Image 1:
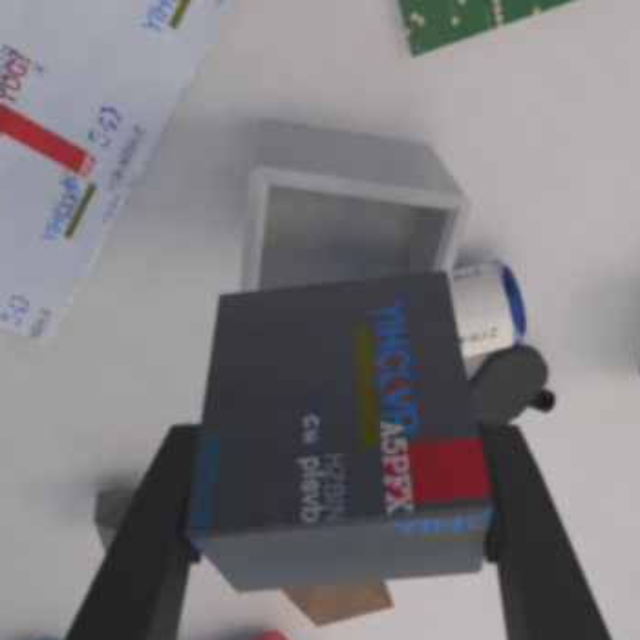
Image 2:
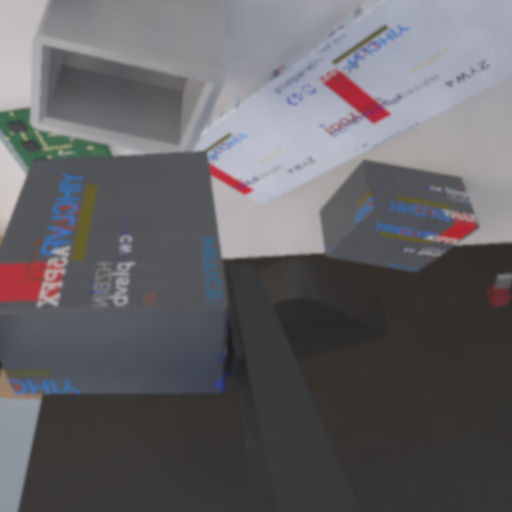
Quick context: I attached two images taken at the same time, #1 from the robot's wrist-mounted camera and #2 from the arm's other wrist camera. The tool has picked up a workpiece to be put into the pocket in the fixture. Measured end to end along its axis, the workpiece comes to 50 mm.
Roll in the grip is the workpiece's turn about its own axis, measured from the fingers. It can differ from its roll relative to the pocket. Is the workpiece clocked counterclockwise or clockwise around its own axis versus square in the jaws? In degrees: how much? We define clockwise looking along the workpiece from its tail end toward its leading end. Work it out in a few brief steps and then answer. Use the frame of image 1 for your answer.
Across its leading end, its midline runs from [241, 335] to [442, 314]
Square in the fingers, that would run from [239, 329] to [441, 321]
So it's rolled about 6° counterclockwise
So: Counterclockwise, 6°

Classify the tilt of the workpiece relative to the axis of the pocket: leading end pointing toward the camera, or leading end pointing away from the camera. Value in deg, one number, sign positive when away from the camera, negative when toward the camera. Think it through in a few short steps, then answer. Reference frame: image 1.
If it were straight, the workpiece would be seen about 34° from end-on
It's seen about 50° from end-on
Its tail end leans 50 - 34 = 16° away from the camera, so its leading end points toward the camera
So: -16

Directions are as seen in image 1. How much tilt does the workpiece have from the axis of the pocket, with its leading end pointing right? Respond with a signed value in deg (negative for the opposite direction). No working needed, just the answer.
6

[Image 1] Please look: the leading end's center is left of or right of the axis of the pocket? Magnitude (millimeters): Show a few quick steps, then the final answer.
Leading end at [341, 325], pocket at [352, 253]
Gap along the axis ≈ 34.9 mm
Pushed straight in, it lands at [330, 253]
Its miss has a component of 21.1 px left
Scale that way ≈ 3.77 px/mm
Offset = 21.1 / 3.77 = 5.6 mm
So: Left, 5.6 mm

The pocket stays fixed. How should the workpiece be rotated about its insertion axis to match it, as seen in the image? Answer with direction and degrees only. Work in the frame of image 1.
clockwise 18 degrees

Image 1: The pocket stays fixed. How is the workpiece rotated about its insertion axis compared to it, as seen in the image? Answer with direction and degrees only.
counterclockwise 18 degrees

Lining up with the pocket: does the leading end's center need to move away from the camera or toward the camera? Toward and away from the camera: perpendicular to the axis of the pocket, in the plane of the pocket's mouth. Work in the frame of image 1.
Away
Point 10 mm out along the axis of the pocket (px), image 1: [355, 271]
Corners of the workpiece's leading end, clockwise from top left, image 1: [224, 293], [442, 270], [442, 352], [256, 371]
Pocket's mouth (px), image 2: [119, 105]
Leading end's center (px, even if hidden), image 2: [124, 196]
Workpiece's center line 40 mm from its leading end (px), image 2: [112, 315]
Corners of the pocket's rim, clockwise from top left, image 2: [48, 50], [205, 86], [178, 150], [44, 121]
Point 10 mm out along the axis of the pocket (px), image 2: [115, 128]
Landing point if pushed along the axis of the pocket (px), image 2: [137, 107]
